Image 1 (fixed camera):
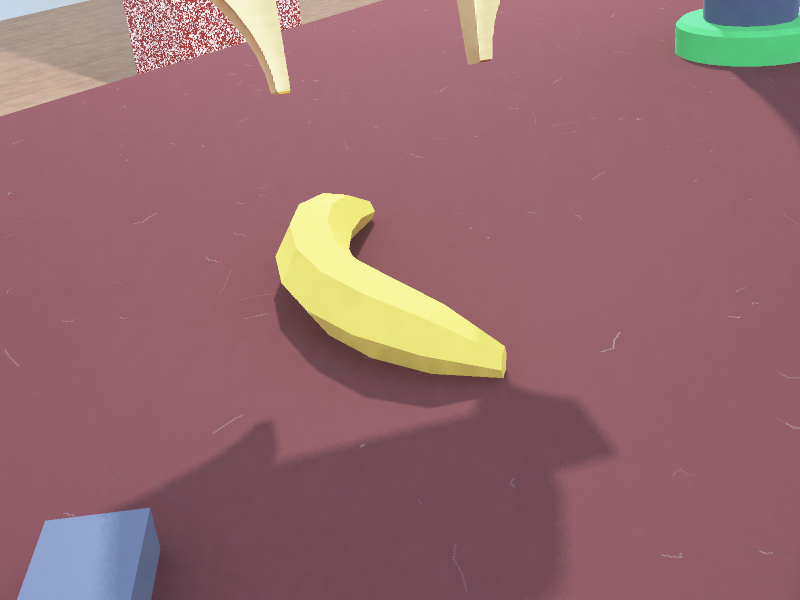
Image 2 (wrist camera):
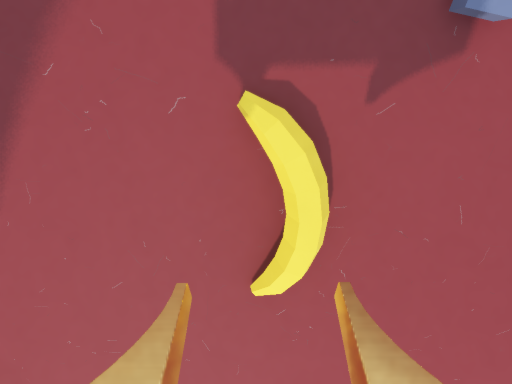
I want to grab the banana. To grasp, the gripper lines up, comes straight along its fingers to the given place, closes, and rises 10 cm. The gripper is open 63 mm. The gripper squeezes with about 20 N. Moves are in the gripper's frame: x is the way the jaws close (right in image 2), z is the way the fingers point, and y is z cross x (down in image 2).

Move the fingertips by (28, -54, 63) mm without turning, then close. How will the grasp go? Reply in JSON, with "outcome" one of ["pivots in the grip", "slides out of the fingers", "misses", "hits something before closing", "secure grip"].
{"outcome": "misses"}

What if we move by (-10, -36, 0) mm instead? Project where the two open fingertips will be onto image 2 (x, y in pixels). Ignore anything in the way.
(143, 235) and (323, 233)

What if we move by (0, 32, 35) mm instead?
(210, 266) and (316, 265)
